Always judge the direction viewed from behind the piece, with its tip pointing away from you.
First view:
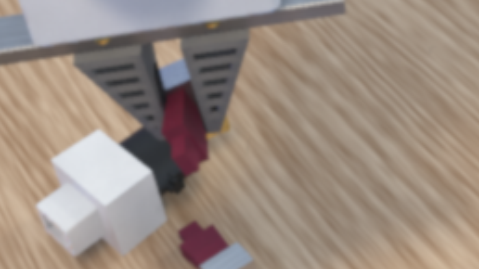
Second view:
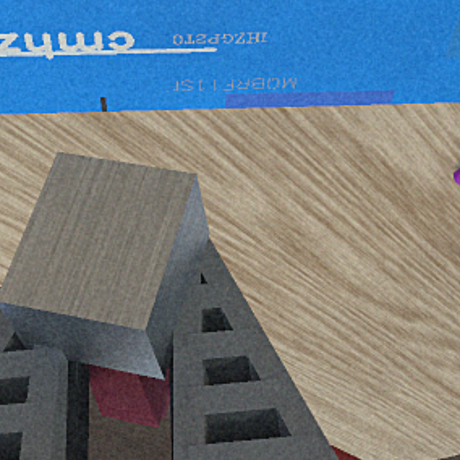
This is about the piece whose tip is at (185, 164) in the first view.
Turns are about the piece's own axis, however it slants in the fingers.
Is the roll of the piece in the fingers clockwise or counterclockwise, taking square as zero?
Clockwise
